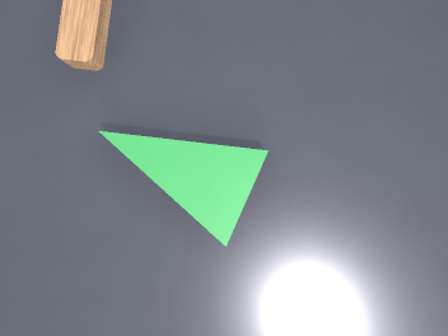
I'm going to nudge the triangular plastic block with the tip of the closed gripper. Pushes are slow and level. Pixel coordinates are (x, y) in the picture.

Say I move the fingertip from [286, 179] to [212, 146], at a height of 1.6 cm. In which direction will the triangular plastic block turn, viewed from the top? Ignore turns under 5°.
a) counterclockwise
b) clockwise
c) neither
a
